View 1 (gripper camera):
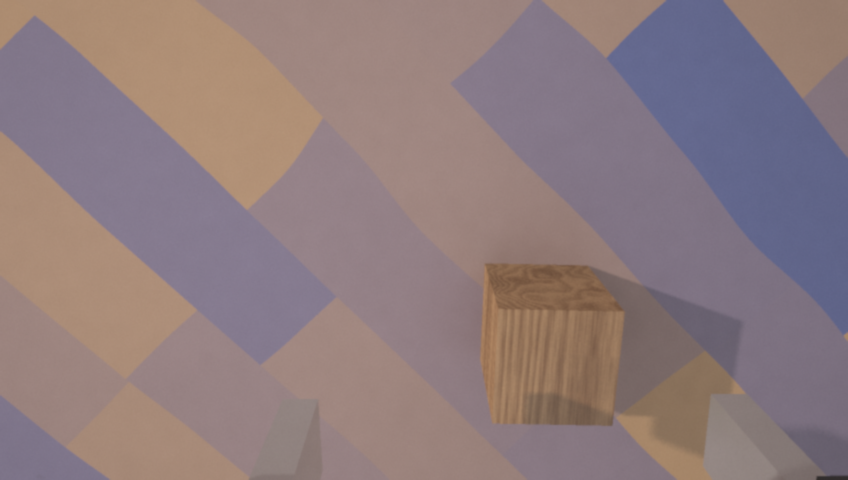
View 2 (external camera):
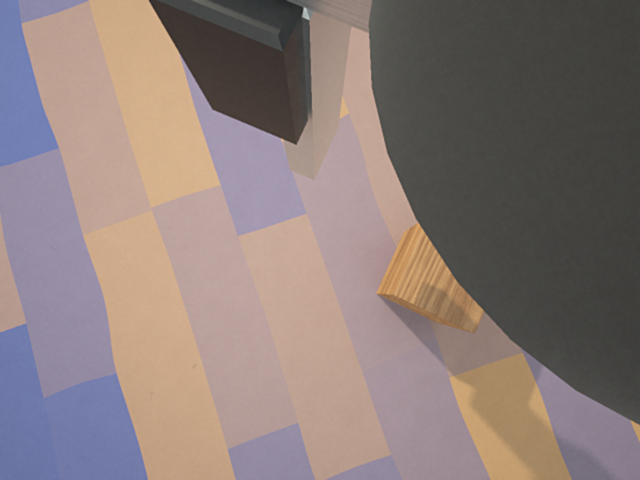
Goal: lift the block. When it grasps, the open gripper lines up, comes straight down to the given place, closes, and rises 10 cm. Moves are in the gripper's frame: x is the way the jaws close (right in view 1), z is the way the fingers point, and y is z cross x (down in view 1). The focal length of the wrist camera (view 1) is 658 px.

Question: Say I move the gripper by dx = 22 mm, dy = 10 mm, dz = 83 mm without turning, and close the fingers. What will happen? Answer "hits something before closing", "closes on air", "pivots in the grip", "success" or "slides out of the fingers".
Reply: success

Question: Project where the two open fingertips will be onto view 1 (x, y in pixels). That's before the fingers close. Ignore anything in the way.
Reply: (420, 330) and (667, 327)

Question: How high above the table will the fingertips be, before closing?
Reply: 12 mm
